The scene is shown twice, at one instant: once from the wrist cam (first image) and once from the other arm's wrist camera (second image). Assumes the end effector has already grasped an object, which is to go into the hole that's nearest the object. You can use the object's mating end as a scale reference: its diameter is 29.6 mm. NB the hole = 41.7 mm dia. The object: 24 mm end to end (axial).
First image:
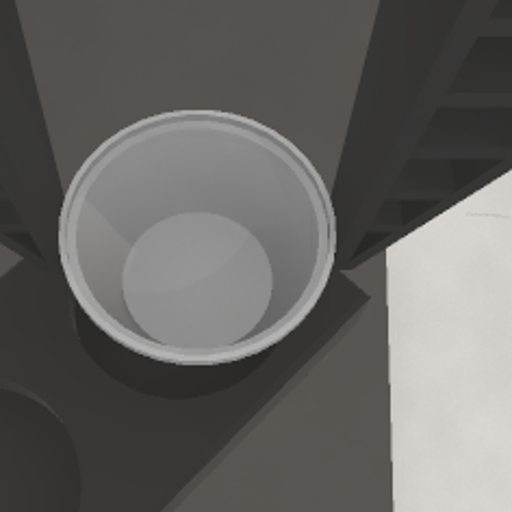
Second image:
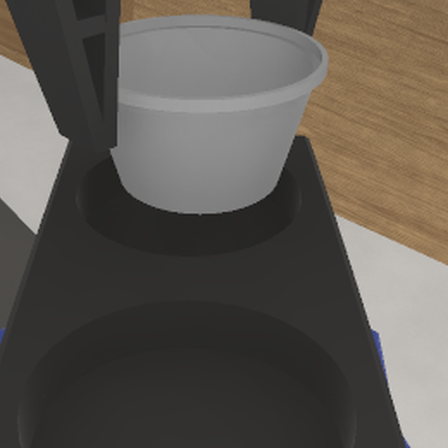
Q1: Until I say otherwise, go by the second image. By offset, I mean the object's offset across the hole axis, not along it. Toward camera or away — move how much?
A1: 2.8 mm toward the camera.
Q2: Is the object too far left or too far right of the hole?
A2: right
